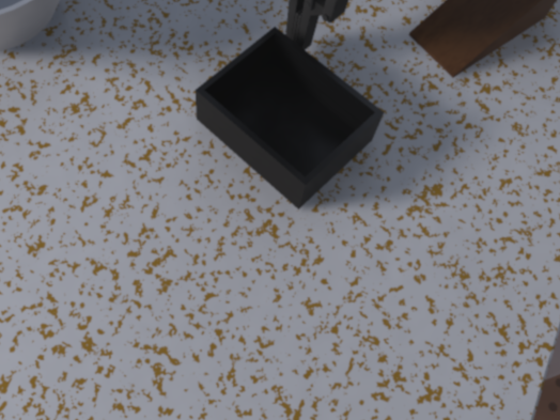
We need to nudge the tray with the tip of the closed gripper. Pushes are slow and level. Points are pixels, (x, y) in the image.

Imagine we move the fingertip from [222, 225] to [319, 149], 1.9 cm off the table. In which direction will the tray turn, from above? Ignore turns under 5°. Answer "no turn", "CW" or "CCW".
CCW
